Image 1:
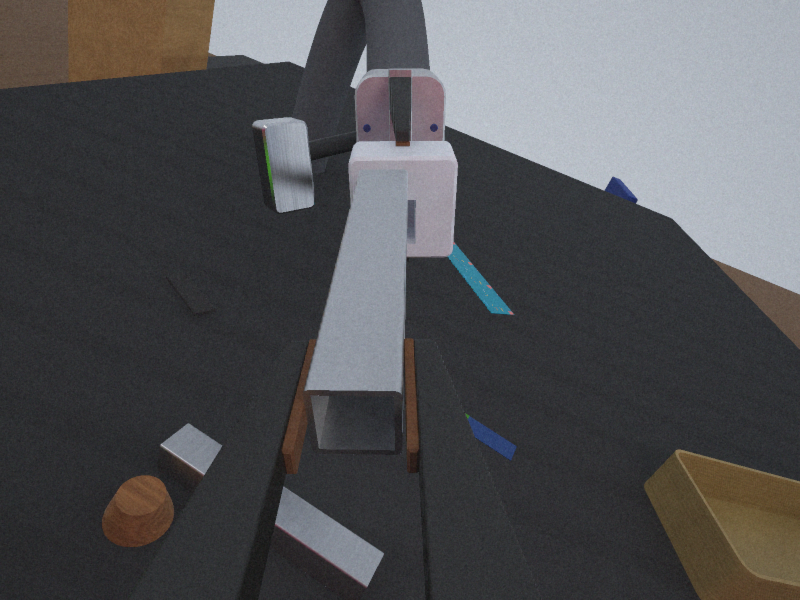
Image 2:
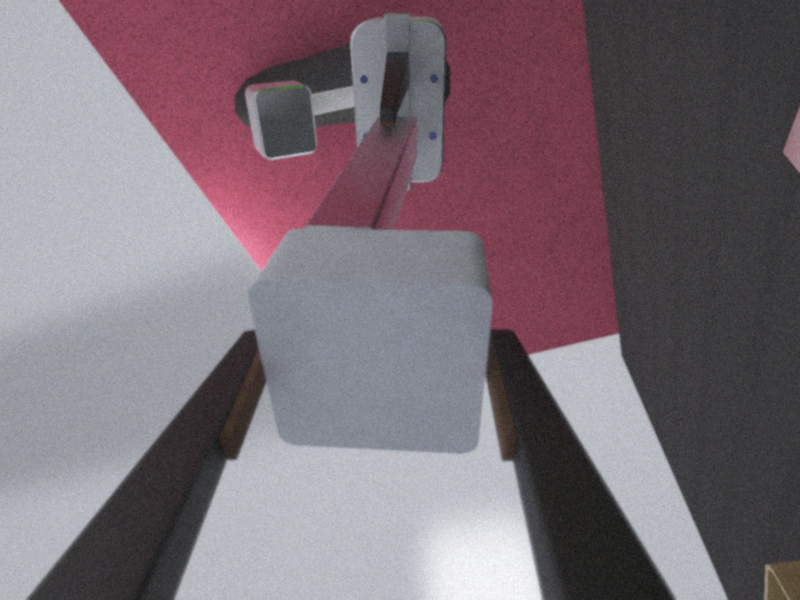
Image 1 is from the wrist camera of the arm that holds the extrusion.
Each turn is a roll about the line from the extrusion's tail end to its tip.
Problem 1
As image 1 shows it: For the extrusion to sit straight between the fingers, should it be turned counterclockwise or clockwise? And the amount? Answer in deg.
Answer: 0°
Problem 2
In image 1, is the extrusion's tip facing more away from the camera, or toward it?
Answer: Away
